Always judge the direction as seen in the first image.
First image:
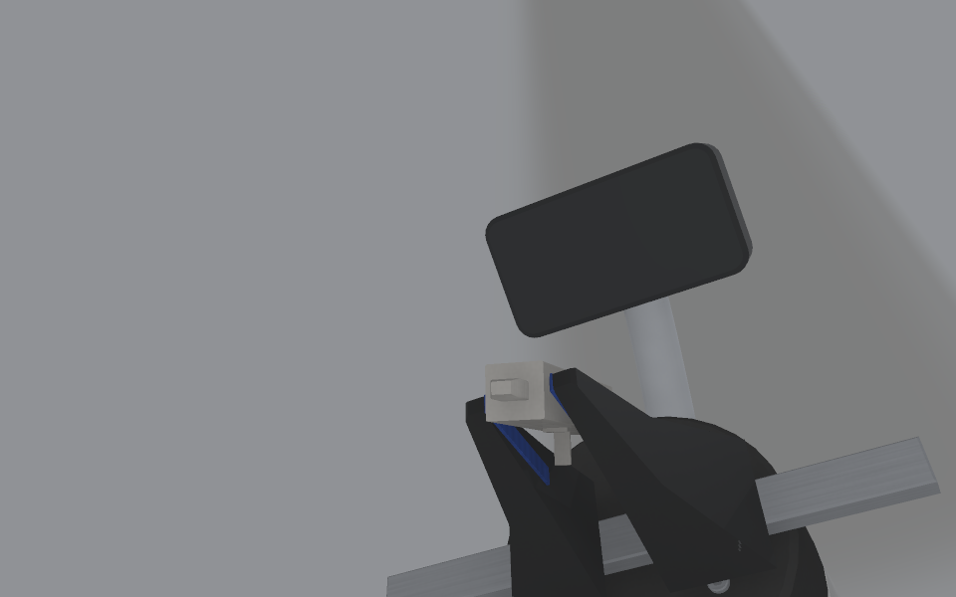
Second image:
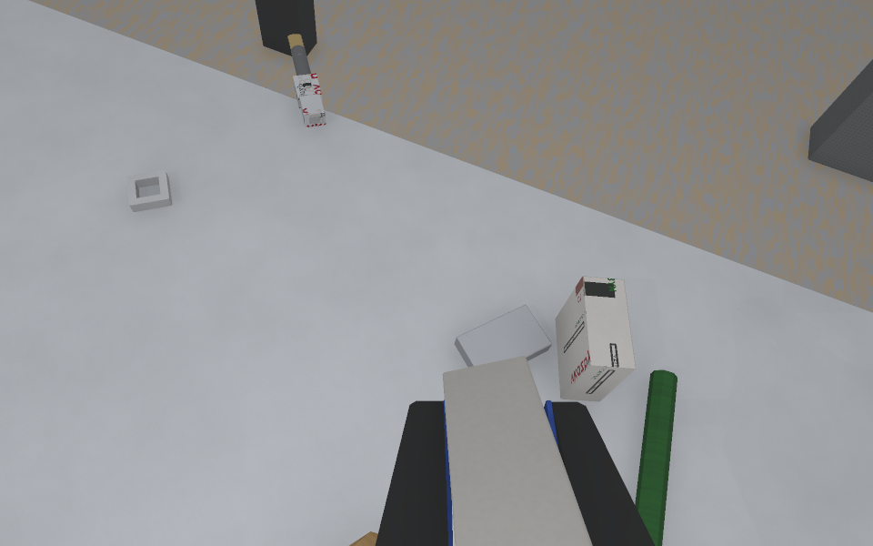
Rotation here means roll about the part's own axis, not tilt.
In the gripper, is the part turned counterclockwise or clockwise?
clockwise

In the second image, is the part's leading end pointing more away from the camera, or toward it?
away

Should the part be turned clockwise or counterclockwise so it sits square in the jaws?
counterclockwise
